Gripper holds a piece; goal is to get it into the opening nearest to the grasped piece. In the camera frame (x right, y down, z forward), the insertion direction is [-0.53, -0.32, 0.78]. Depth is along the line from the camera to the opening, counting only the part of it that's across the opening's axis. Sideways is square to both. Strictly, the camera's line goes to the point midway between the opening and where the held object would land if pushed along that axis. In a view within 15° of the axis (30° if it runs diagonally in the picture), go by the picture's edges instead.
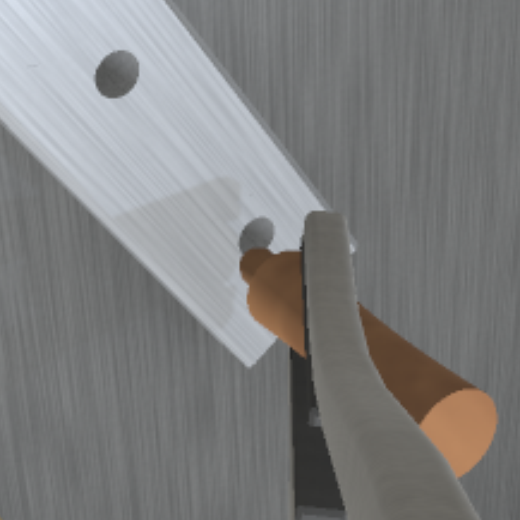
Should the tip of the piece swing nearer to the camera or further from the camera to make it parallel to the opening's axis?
nearer

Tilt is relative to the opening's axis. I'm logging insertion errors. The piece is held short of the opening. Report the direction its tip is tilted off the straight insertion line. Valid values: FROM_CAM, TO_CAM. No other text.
FROM_CAM

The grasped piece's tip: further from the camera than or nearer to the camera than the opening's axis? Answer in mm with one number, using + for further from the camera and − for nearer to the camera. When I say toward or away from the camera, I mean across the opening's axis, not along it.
-1.7

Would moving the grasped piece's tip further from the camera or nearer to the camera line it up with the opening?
further
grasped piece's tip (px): (251, 260)
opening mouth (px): (256, 237)
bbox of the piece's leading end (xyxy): [239, 248, 262, 272]
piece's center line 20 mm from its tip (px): (351, 347)
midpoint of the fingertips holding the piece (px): (315, 283)
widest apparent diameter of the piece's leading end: 27 px
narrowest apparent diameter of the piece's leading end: 21 px
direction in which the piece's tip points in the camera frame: [-0.44, -0.28, 0.86]
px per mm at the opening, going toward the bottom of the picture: 8.7
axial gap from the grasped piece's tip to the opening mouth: 3.1 mm
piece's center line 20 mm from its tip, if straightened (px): (369, 352)
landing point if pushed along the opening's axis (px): (235, 248)
